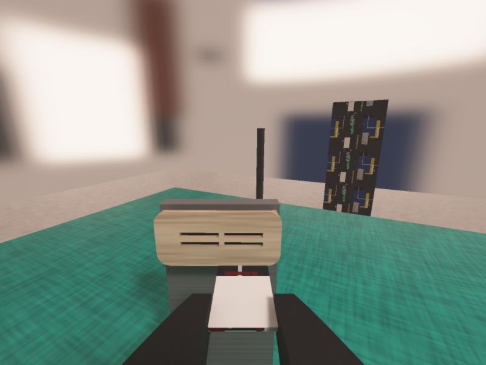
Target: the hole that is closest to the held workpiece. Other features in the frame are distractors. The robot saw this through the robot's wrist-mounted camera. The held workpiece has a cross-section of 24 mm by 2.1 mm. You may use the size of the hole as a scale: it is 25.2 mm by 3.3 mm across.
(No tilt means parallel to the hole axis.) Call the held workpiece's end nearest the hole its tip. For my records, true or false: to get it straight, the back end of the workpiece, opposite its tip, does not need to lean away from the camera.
True
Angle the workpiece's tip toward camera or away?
away
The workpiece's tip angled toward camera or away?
toward
